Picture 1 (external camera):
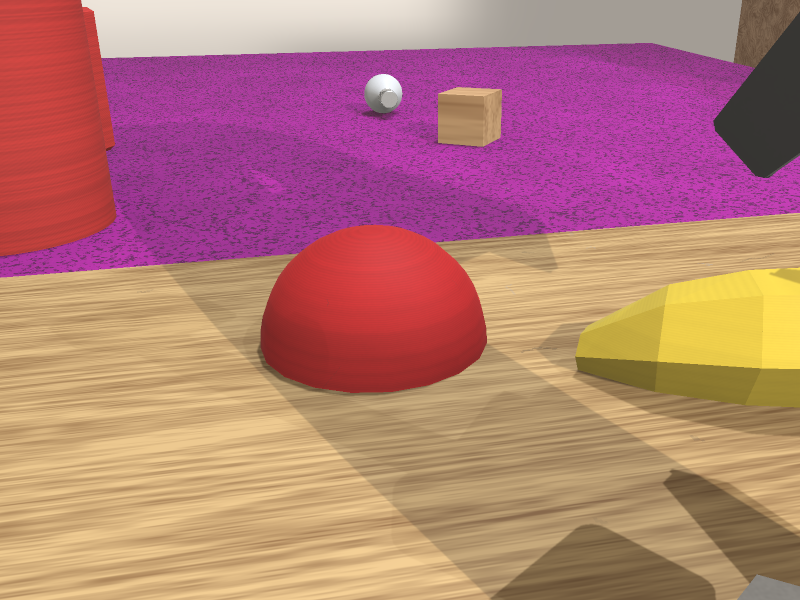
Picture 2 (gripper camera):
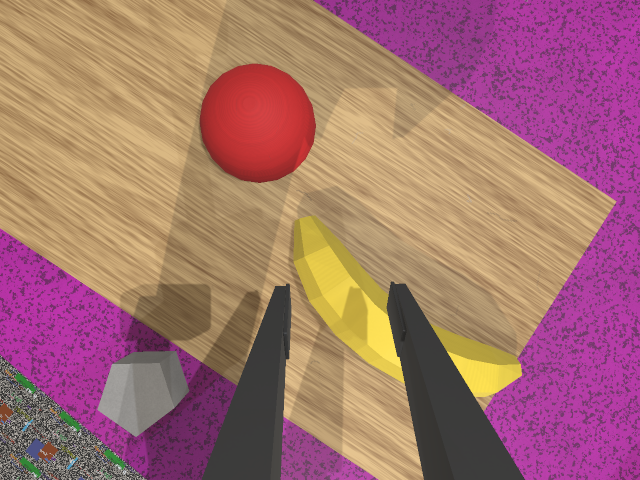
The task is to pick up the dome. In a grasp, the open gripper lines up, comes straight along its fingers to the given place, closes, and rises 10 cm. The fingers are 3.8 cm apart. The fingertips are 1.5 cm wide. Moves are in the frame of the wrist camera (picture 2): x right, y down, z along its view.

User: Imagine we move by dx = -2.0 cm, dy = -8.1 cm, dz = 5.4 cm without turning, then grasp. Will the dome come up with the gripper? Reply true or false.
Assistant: false

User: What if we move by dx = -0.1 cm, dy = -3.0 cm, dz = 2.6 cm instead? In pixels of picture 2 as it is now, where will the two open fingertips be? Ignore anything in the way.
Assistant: (292, 222) and (375, 221)

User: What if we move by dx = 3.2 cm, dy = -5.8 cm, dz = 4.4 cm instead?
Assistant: (361, 169) and (435, 168)
